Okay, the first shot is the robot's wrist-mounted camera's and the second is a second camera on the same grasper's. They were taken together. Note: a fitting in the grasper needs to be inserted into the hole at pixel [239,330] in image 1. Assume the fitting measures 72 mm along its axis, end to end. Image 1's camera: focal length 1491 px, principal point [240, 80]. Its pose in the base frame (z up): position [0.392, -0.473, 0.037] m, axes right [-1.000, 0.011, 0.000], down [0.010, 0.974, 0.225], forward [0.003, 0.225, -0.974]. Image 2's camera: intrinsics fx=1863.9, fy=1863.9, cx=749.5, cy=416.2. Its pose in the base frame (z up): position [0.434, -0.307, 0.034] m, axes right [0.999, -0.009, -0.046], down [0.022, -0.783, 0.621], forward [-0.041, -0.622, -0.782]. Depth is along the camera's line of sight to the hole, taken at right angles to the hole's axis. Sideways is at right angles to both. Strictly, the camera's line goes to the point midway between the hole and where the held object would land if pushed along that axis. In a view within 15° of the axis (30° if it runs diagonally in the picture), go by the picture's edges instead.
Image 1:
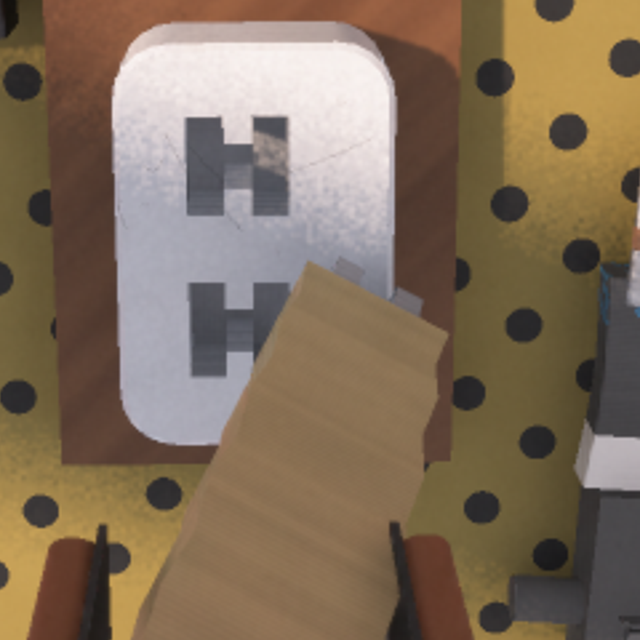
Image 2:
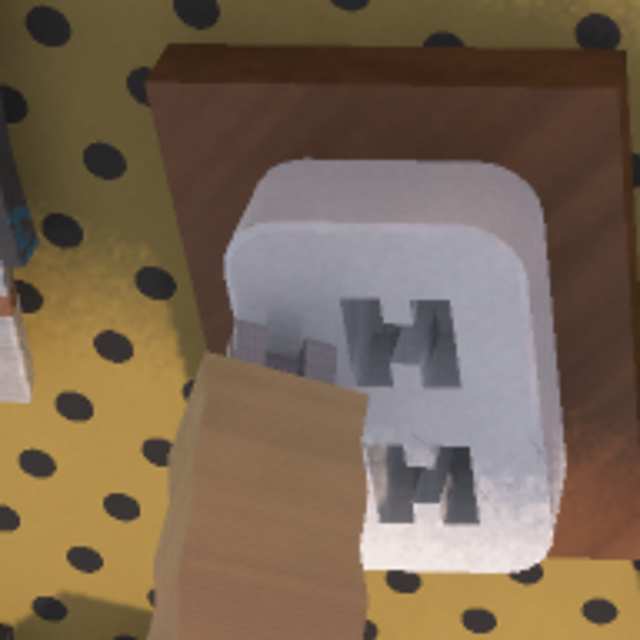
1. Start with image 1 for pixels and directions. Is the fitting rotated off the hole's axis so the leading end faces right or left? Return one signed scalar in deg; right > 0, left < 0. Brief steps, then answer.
Leading end at [361, 314]
50 mm back along its center line: [273, 583]
If it were straight, that would be at [417, 583]
The difference has a component of 142.9 px left
At about 14.17 px/mm, that's 142.9 / 14.17 = 10.1 mm
Its rear end leans asin(10.1 / 50) = 12° that way, so its leading end points right
=> +12

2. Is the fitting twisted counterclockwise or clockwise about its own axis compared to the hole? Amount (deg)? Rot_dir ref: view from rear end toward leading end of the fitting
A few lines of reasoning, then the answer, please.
Across its leading end, its midline runs from [321, 293] to [400, 335]
Matched to the hole, that would run from [317, 311] to [405, 317]
So it's rolled about 26° clockwise
=> clockwise, 26°

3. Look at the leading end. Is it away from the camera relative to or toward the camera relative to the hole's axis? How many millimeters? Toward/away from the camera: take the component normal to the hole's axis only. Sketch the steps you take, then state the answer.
Image 1: leading end at [361, 314], hole at [239, 330]
Image 2: leading end at [272, 368], hole at [401, 344]
Let g be the gap along the axis, d the offset away from image 1's camera, and s the offset to the right in image 1
s ≈ 12.7 mm
In image 1 it looks -1.6 mm out along the axis: 0.38 g + 0.92 d - 0.1 s = -1.6
In image 2 it looks 6.0 mm out along the axis: 0.62 g - 0.7 d + 0.35 s = 6.0
Solving: g = 1.4 mm, d = -1.0 mm
=> toward, 1.0 mm
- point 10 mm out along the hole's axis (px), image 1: [239, 370]
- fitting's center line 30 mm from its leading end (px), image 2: [257, 578]
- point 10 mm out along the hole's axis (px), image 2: [380, 408]
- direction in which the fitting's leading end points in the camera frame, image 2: [-0.16, -0.60, 0.78]
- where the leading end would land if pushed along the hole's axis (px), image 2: [276, 360]
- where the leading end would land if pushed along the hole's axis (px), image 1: [359, 309]

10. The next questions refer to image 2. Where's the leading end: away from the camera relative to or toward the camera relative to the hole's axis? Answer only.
away

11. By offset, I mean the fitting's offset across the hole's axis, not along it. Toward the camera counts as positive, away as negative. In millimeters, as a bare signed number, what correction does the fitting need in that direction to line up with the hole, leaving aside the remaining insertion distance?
7.1
